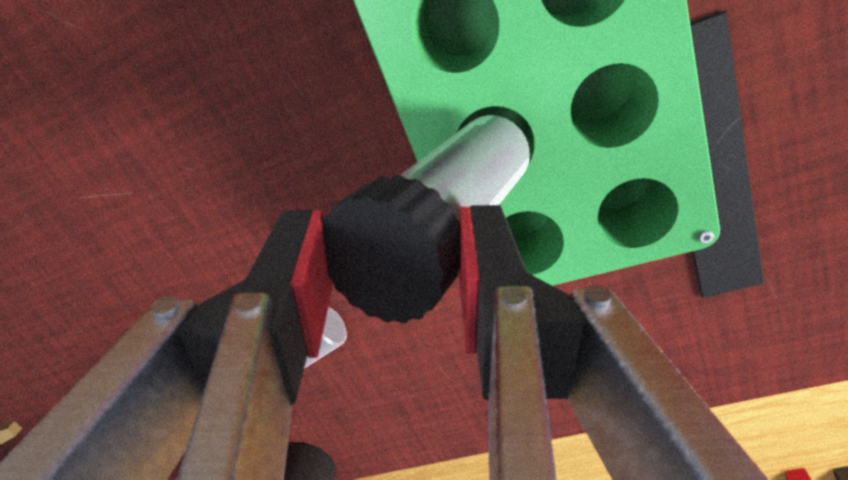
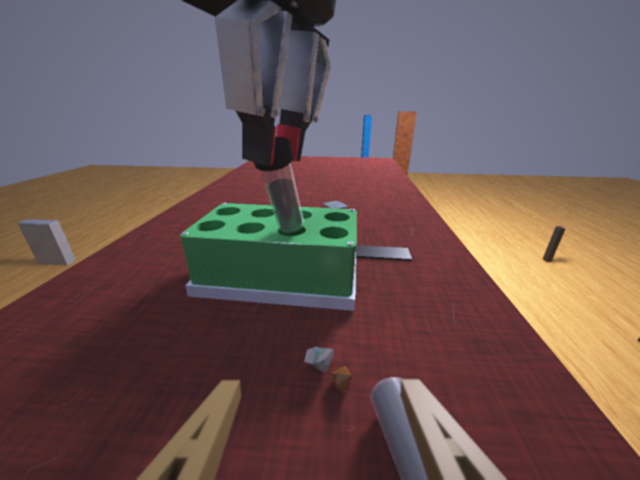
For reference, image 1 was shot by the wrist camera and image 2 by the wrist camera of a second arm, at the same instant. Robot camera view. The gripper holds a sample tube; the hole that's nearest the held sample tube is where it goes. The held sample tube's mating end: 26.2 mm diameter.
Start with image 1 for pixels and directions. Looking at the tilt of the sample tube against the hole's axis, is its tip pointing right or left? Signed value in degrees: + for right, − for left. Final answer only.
19
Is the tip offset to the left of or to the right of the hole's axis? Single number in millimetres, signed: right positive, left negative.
-0.1
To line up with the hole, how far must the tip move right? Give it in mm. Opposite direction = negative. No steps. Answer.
0.1
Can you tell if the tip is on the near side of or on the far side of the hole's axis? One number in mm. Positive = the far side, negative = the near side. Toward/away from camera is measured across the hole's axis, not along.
0.0
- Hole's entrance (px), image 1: (494, 145)
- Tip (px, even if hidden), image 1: (493, 151)
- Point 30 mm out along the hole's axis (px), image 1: (495, 175)
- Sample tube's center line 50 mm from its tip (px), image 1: (437, 206)
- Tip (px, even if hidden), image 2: (291, 224)
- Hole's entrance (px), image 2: (291, 230)
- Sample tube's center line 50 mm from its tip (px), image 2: (279, 181)
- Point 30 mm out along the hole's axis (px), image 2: (290, 201)
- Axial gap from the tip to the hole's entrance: 6.2 mm
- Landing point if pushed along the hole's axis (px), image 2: (291, 230)
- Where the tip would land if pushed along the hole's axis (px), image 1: (493, 145)
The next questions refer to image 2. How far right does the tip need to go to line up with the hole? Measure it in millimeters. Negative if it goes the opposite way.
0.1
